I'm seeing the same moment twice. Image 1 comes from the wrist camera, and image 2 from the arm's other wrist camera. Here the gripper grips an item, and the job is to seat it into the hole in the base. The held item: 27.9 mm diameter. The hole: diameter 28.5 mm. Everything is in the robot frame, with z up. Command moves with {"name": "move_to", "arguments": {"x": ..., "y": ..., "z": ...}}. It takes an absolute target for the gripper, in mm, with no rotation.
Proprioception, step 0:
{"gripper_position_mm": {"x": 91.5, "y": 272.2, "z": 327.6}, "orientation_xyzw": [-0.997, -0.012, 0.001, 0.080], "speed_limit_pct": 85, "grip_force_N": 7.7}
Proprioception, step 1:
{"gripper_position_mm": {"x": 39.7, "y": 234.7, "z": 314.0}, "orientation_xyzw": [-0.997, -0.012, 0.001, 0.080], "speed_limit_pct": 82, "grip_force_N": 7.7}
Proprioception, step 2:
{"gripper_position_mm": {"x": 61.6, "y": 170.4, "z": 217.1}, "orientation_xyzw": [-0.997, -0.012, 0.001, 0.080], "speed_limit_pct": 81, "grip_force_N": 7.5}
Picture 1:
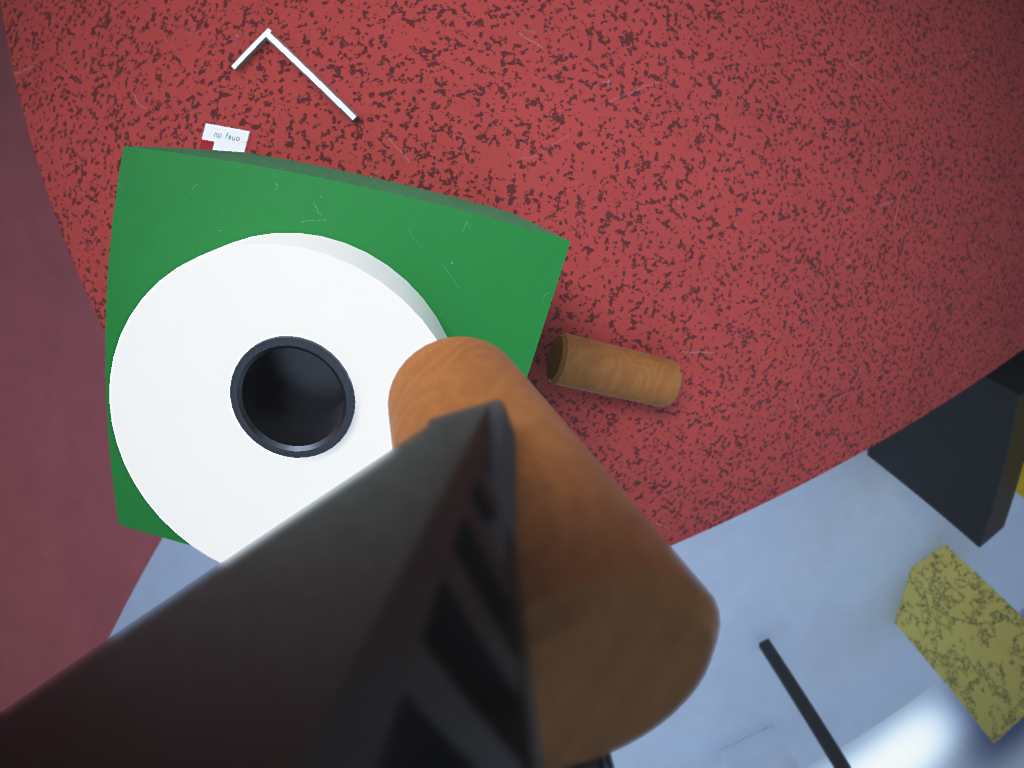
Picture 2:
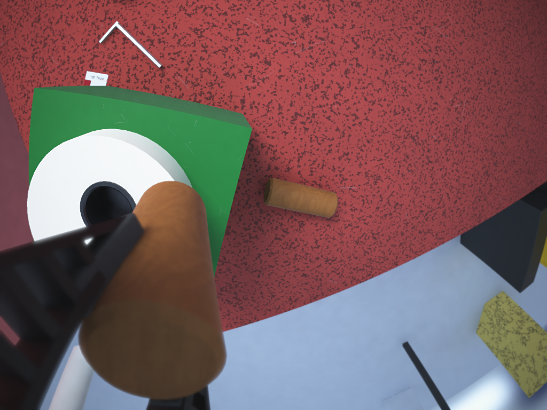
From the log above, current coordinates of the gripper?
{"x": 61.6, "y": 170.4, "z": 217.1}
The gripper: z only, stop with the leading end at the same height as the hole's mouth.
{"name": "move_to", "arguments": {"x": 61.6, "y": 170.4, "z": 189.2}}
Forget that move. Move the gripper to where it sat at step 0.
{"name": "move_to", "arguments": {"x": 91.5, "y": 272.2, "z": 327.6}}
